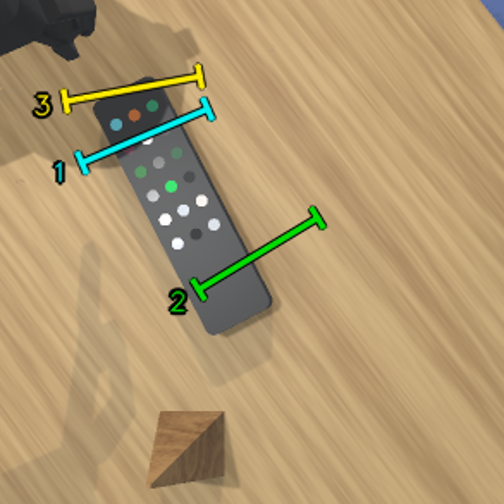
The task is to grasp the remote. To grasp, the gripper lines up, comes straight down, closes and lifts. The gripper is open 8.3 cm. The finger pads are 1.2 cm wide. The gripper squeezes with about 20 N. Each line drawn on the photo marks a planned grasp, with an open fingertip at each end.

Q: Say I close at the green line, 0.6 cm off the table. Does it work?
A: No.
